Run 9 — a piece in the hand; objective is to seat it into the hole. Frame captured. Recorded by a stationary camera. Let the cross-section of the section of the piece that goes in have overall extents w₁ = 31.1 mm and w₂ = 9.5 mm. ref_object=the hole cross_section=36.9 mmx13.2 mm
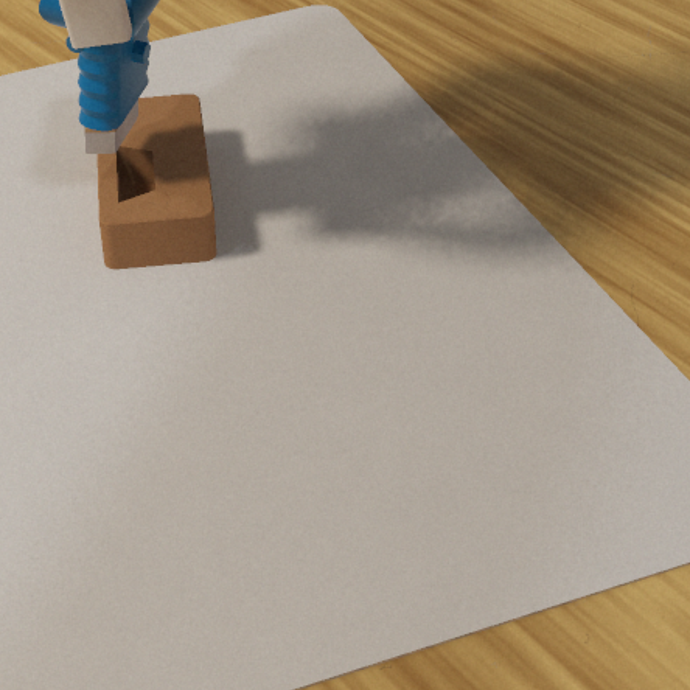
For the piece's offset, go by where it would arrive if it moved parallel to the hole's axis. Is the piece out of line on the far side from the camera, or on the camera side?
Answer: On the far side from the camera, 7.6 mm.
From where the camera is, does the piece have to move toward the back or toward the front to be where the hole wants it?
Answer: front
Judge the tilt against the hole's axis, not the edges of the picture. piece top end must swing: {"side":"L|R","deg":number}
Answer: {"side":"L","deg":5.1}
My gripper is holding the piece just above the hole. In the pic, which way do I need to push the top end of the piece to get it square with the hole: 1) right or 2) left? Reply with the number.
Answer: 2
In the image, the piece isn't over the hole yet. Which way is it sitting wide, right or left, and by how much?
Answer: Left, 6.0 mm
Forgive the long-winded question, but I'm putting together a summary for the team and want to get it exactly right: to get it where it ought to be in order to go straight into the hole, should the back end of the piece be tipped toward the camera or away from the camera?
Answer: Away
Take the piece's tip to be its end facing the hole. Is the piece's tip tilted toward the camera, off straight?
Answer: No.
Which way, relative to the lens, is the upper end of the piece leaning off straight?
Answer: Toward the lens
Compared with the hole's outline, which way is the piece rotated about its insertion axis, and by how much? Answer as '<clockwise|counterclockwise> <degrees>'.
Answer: clockwise 22.8
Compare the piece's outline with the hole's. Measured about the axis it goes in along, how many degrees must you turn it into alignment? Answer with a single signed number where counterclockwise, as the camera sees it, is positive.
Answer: +22.8 degrees
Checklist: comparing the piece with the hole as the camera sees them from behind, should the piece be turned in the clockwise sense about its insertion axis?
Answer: No
